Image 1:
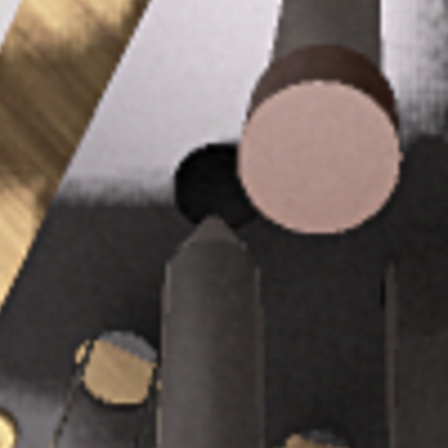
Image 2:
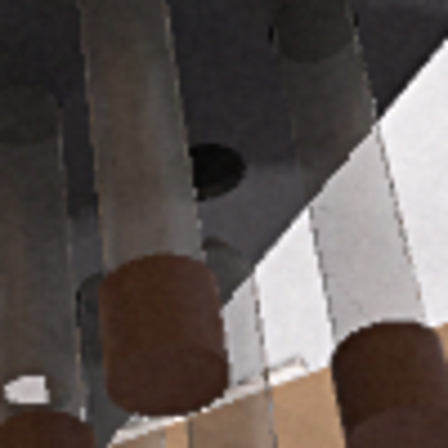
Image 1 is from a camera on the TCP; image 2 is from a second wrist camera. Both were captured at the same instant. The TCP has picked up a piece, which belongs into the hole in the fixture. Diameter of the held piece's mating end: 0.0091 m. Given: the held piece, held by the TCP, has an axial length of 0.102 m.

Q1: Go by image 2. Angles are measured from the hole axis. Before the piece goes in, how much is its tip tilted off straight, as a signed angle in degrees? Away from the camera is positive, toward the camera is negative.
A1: +16°

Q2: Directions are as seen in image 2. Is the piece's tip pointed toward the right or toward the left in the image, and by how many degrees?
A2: Toward the right, 2°

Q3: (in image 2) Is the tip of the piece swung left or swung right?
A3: It's swung right.

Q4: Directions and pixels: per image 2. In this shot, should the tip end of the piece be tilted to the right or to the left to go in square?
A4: It should be tilted to the left.
